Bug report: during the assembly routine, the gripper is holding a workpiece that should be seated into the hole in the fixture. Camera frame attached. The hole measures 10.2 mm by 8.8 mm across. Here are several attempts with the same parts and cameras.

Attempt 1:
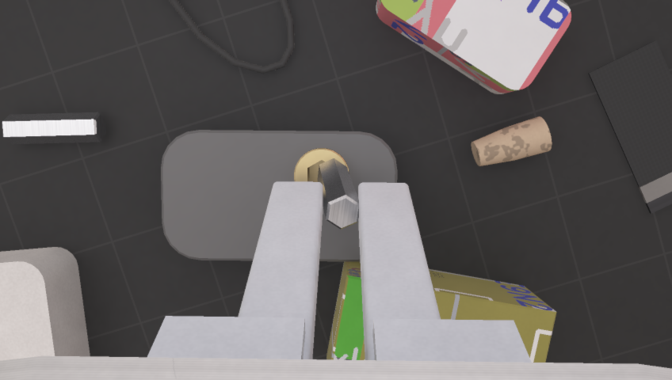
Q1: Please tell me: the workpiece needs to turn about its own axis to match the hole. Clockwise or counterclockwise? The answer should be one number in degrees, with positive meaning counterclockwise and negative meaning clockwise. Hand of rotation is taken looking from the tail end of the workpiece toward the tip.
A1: 6
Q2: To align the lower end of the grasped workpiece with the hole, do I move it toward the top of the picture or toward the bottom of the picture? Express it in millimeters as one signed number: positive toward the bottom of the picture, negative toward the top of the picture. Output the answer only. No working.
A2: 1.2
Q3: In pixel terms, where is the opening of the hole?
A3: (321, 176)
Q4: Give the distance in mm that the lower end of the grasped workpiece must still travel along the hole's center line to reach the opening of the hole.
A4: Hard to tell when looking along the axis: probably 0 to 15 mm. A look from the side would help.

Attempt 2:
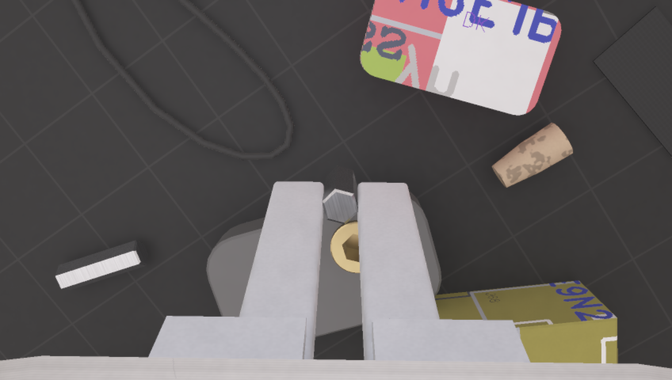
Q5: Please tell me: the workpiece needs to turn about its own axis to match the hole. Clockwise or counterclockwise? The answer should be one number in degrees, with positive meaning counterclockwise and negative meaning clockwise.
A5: 1
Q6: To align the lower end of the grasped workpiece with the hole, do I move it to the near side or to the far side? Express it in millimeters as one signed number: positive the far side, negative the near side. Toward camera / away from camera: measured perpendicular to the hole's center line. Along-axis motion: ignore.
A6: 22.2
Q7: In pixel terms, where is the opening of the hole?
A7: (357, 248)
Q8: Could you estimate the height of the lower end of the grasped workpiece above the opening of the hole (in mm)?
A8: 0.2

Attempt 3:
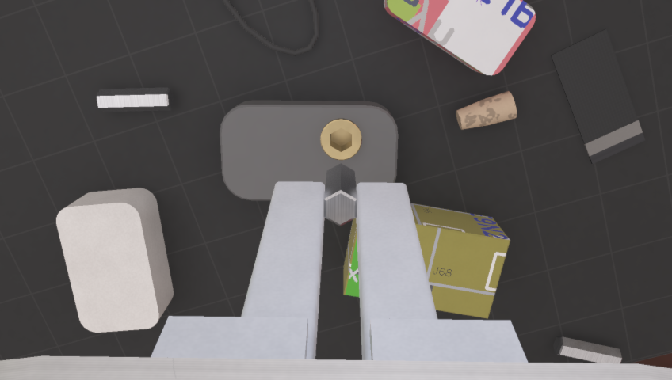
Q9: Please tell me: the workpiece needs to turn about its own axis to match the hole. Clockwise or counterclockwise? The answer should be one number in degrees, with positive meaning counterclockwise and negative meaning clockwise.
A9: 0
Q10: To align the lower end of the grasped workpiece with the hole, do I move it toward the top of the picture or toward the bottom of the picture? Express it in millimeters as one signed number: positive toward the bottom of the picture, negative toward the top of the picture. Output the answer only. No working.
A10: 0.0
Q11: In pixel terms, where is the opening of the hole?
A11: (341, 140)
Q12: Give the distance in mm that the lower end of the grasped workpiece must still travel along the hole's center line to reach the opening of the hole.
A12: Hard to tell when looking along the axis: probably 55 to 79 mm. A look from the side would help.
